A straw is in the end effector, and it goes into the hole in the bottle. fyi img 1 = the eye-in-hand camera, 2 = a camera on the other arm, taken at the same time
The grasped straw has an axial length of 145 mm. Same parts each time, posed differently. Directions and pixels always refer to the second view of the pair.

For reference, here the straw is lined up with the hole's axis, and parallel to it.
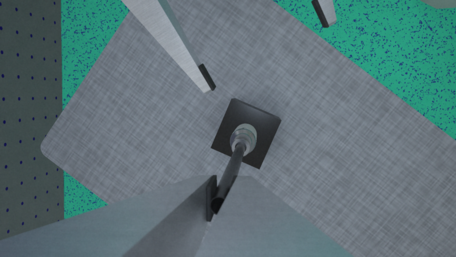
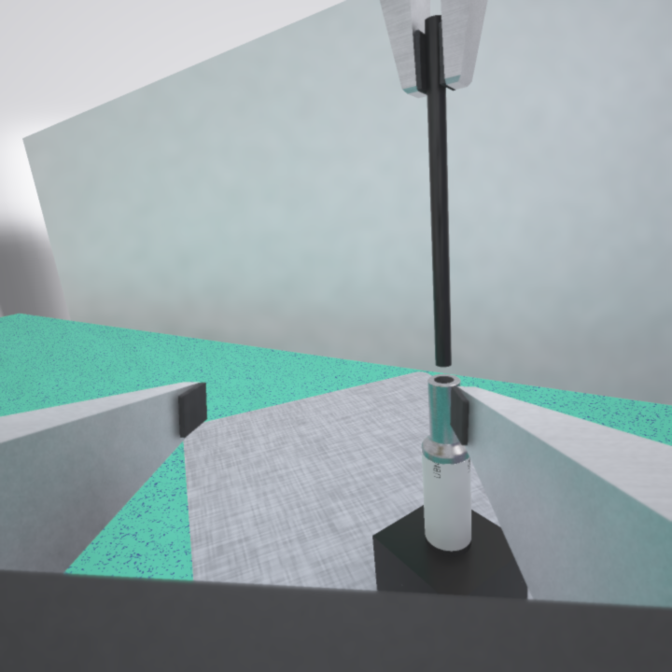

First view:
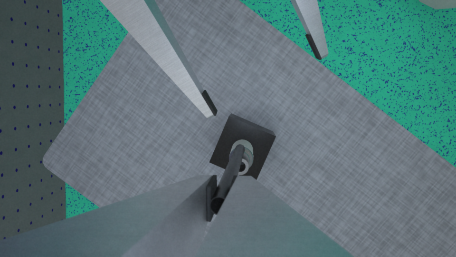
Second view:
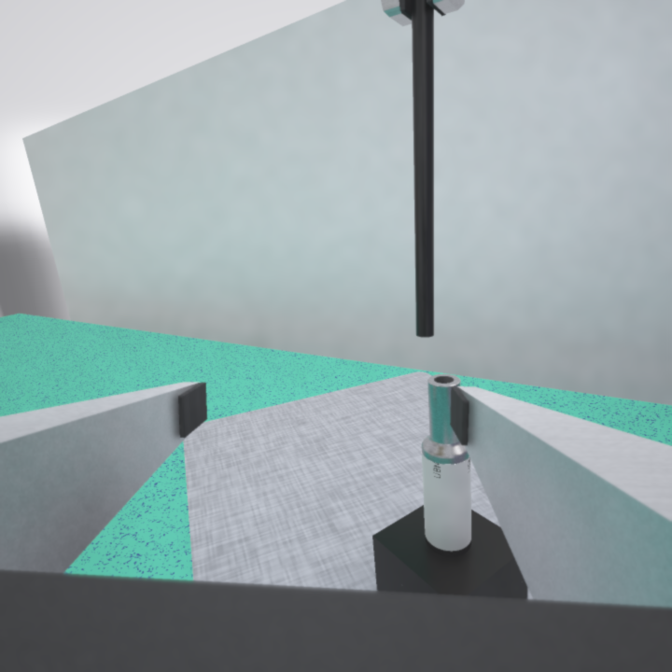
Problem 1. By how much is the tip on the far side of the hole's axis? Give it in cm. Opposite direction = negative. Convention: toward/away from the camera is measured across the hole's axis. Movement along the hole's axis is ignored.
-1.89

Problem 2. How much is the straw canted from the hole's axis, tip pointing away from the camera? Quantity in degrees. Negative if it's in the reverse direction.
1
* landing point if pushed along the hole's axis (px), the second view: (427, 395)
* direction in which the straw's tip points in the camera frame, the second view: [0.07, 0.95, 0.29]

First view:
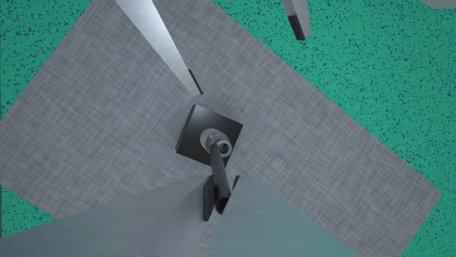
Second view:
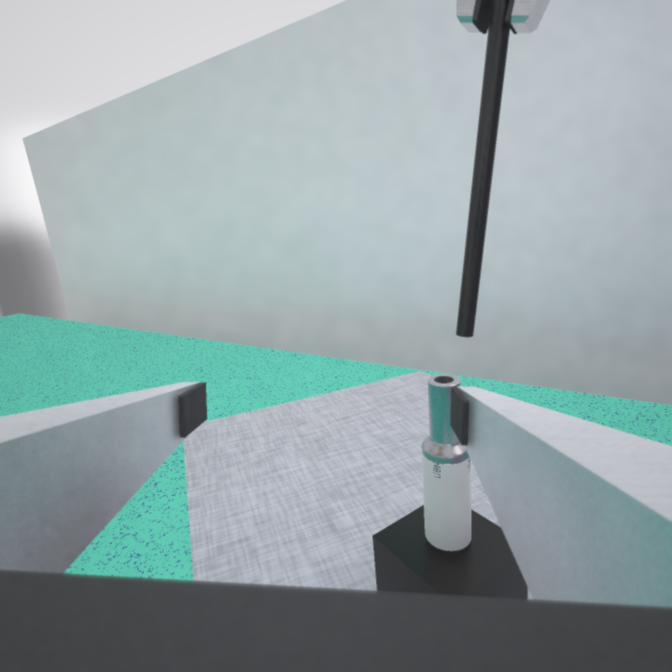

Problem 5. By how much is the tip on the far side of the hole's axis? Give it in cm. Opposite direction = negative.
-0.68
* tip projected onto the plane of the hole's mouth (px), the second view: (465, 385)
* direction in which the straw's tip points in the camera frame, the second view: [-0.02, 0.95, 0.30]

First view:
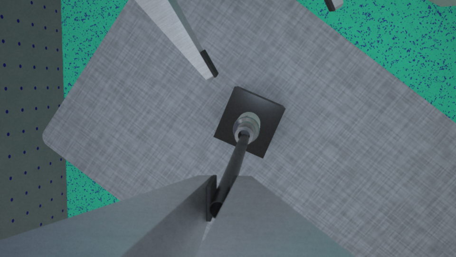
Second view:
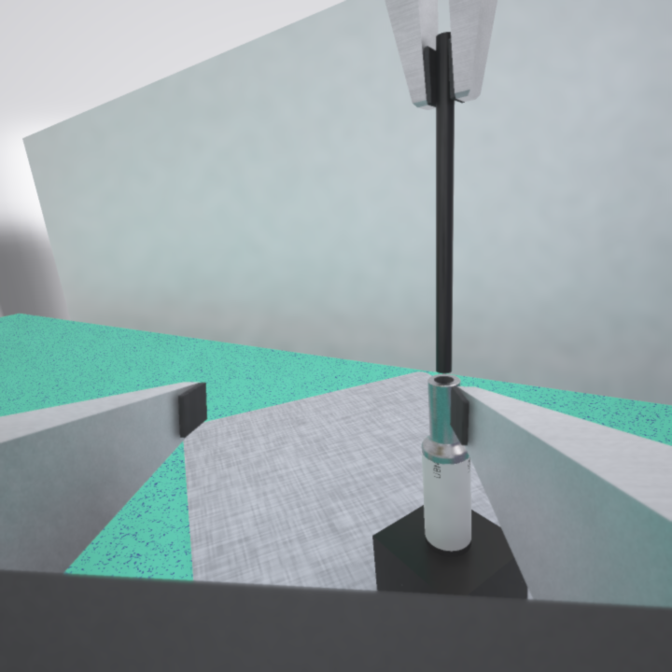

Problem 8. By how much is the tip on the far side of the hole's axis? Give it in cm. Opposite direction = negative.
0.19

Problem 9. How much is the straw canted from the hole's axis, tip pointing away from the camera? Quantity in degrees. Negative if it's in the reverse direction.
-2
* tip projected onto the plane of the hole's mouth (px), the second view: (444, 378)
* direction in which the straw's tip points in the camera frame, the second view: [0.06, 0.97, 0.25]

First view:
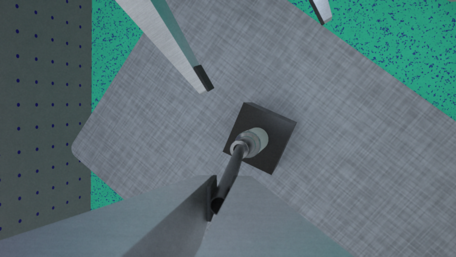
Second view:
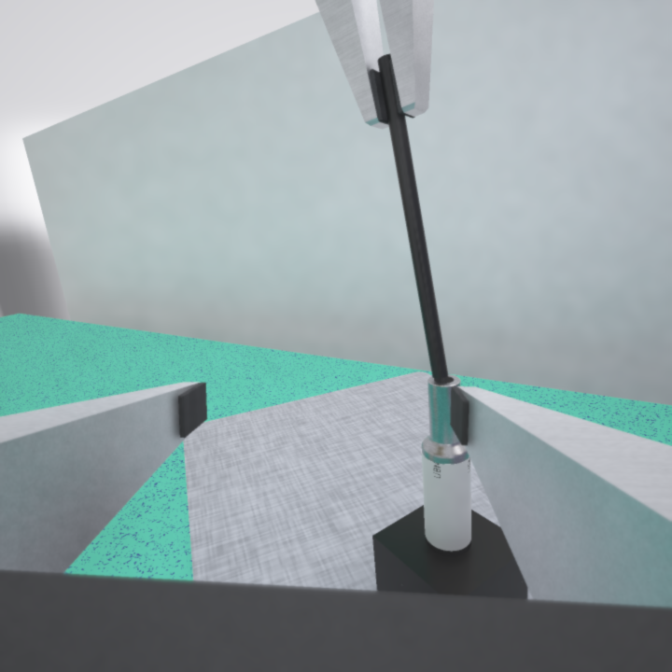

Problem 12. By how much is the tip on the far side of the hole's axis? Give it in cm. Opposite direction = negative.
-0.04

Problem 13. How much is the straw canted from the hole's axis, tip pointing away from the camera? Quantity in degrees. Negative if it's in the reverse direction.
-4
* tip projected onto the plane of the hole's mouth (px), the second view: (440, 380)
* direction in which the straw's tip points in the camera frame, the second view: [0.20, 0.96, 0.17]
